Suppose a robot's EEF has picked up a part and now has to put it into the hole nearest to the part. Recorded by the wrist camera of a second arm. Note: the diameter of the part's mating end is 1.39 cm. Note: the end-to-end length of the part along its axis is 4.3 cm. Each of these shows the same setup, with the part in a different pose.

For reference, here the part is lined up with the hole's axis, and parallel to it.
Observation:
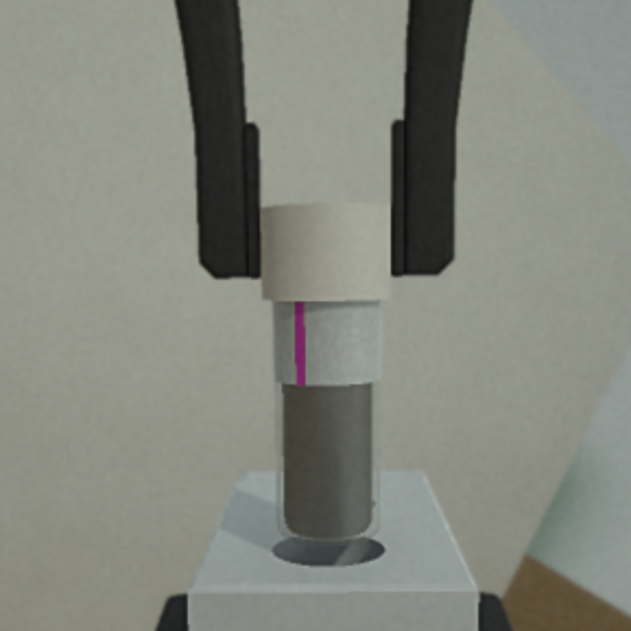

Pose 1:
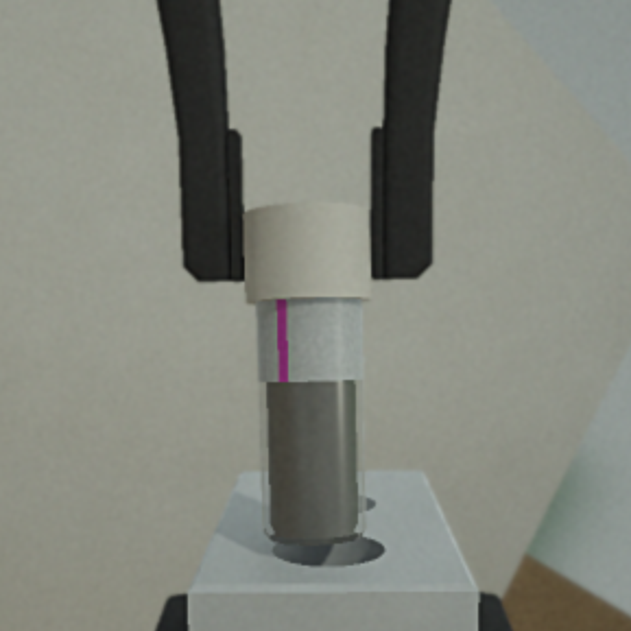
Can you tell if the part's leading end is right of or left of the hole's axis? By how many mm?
left, 2 mm

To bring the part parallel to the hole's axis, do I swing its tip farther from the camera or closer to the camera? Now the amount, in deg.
farther, 6°

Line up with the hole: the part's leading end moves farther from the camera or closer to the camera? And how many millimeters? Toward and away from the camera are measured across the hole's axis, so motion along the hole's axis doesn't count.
farther, 1 mm

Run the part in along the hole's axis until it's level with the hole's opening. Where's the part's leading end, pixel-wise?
[314, 551]

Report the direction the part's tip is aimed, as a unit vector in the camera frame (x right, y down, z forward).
[0.03, 1.00, 0.07]

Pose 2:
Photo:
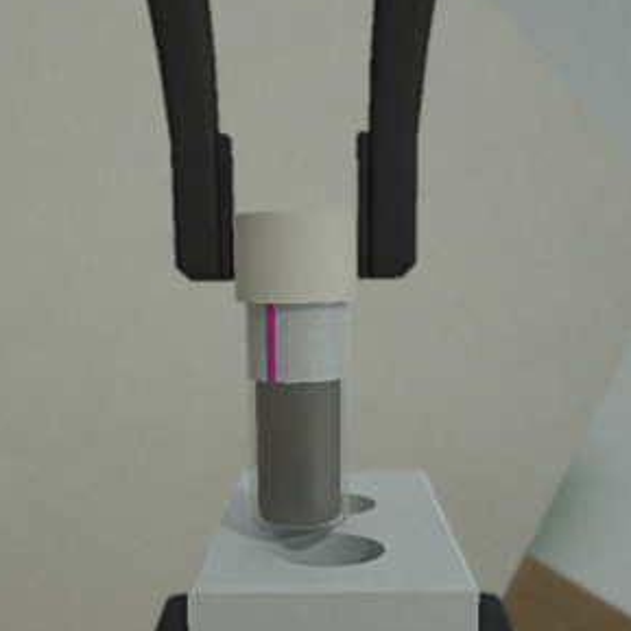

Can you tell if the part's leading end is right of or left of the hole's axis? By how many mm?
left, 4 mm

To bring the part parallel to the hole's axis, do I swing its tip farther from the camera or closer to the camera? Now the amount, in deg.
closer, 1°

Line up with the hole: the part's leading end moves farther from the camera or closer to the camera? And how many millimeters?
closer, 7 mm

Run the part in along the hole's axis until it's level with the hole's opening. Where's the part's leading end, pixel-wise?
[300, 534]

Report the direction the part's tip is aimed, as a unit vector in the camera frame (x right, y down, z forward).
[0.01, 0.98, 0.18]

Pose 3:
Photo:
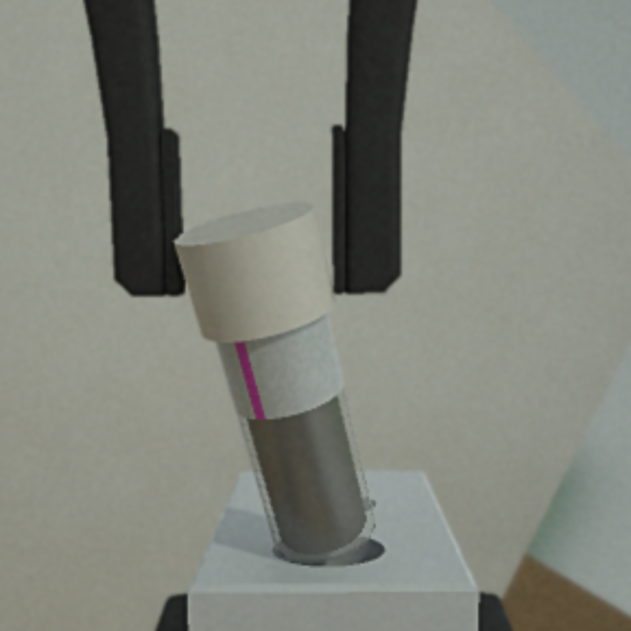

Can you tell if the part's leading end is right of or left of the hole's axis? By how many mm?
0 mm

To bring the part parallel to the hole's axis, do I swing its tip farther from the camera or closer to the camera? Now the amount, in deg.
closer, 14°

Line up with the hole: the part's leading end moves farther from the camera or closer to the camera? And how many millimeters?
farther, 2 mm

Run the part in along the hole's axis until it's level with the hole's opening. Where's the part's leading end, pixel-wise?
[326, 552]

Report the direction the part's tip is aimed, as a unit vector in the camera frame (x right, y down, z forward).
[0.23, 0.89, 0.38]

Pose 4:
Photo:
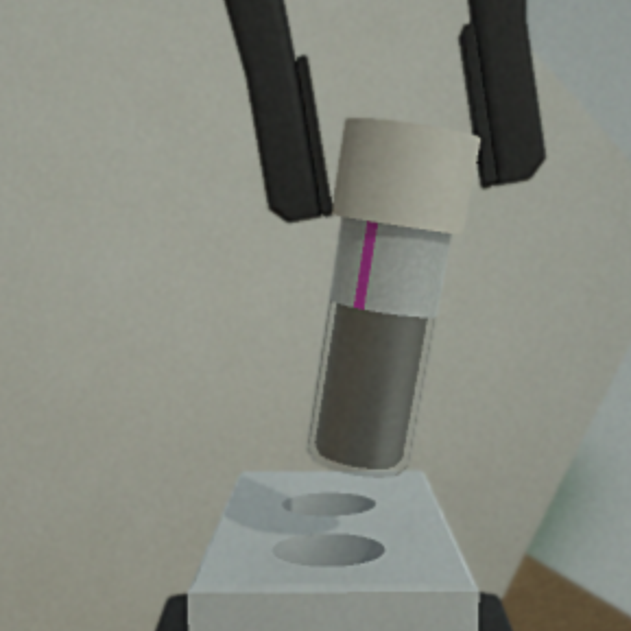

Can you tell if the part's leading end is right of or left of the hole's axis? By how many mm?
right, 4 mm

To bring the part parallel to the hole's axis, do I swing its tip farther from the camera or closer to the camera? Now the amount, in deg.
closer, 4°

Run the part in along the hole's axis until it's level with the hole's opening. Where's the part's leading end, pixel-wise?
[356, 548]

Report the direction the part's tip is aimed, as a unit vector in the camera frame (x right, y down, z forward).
[-0.15, 0.96, 0.24]

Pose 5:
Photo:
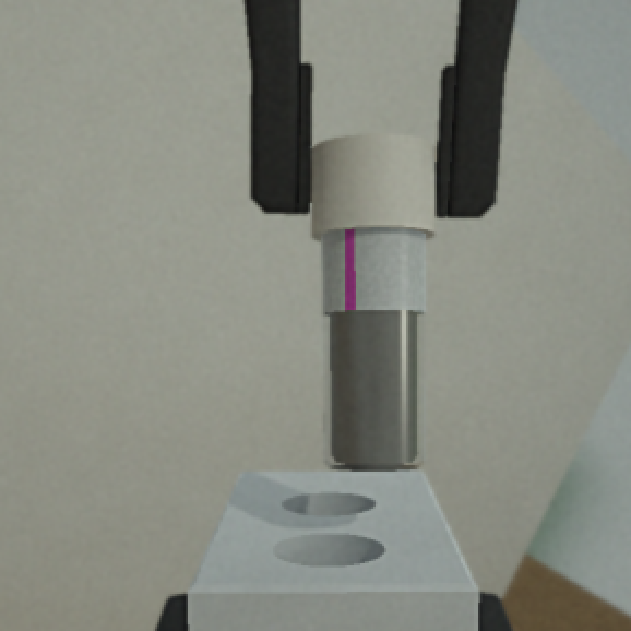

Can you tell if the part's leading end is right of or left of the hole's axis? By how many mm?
right, 6 mm

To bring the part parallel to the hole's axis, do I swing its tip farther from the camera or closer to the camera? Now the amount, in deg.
farther, 7°

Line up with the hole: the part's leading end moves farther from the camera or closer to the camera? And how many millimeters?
closer, 3 mm

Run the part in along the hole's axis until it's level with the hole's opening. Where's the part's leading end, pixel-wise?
[374, 542]

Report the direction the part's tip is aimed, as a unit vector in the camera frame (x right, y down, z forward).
[0.01, 1.00, 0.05]

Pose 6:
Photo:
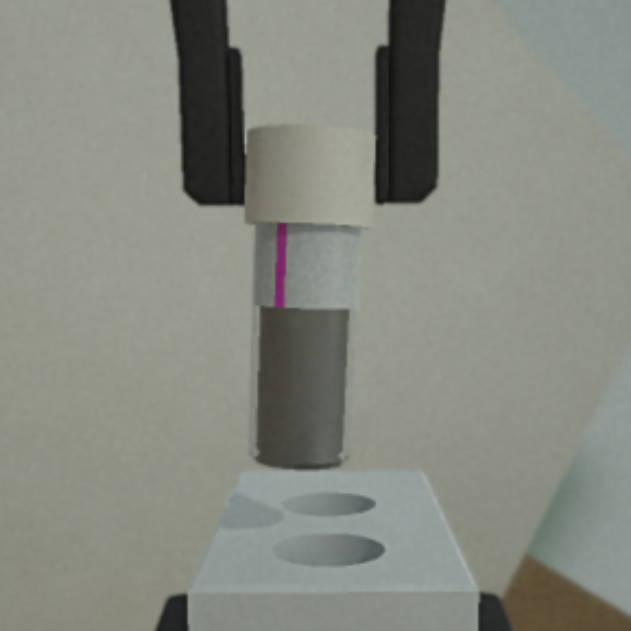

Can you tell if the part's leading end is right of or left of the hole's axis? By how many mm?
left, 4 mm

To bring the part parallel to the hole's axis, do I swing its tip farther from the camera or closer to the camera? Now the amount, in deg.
0°

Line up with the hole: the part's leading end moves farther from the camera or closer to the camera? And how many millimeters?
closer, 3 mm

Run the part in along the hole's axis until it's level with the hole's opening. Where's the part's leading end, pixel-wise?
[300, 542]

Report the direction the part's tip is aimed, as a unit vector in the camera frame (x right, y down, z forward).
[-0.04, 0.98, 0.17]

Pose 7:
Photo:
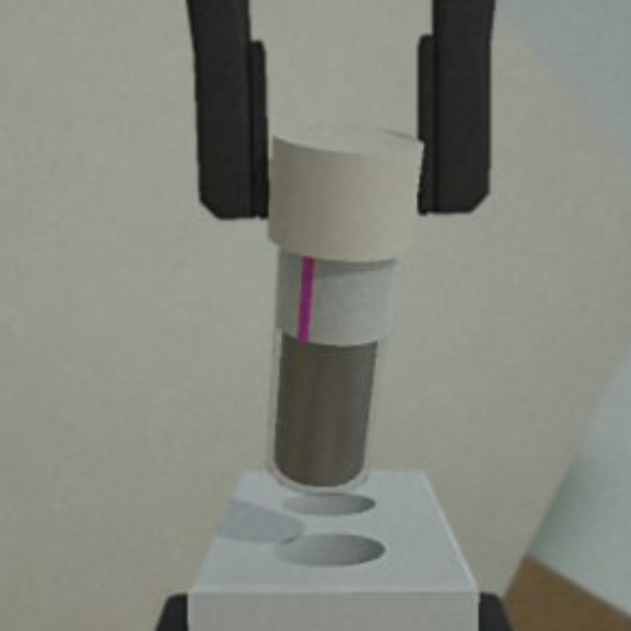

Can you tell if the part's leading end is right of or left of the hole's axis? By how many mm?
left, 1 mm

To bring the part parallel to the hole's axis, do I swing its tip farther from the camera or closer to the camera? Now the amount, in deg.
closer, 18°

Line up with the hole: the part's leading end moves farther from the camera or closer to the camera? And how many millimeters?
farther, 1 mm

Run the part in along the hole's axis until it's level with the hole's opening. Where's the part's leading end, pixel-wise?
[318, 552]

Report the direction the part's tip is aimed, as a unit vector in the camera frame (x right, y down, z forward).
[-0.07, 0.88, 0.46]
